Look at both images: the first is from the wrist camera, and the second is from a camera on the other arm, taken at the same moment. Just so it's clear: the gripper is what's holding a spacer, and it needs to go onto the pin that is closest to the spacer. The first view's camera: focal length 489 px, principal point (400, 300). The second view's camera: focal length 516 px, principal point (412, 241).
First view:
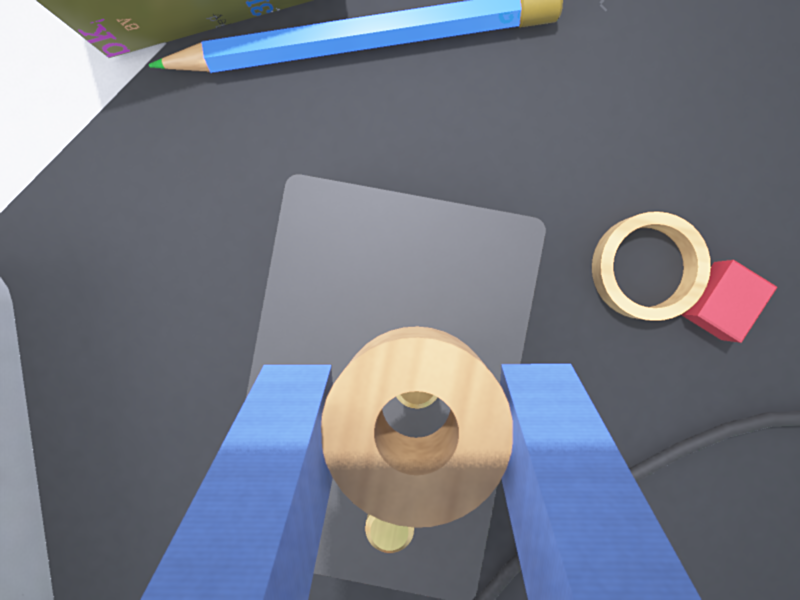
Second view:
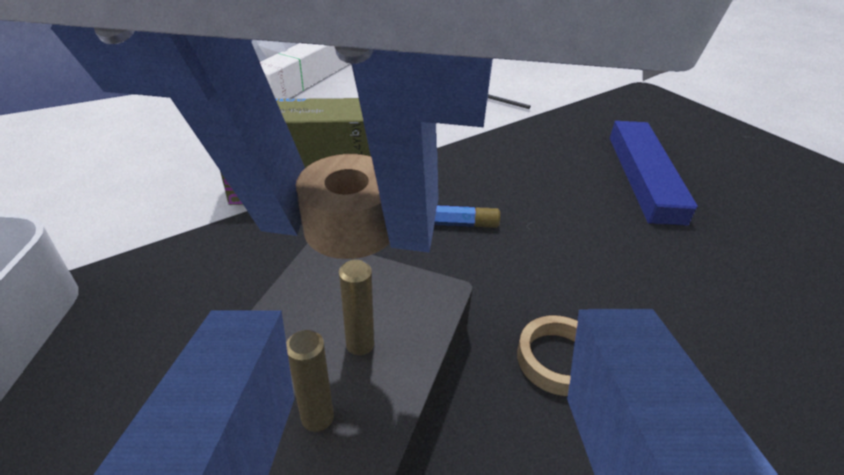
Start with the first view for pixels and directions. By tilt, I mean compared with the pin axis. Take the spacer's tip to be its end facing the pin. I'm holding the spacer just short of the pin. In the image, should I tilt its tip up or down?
Down

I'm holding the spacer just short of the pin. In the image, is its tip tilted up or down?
Up
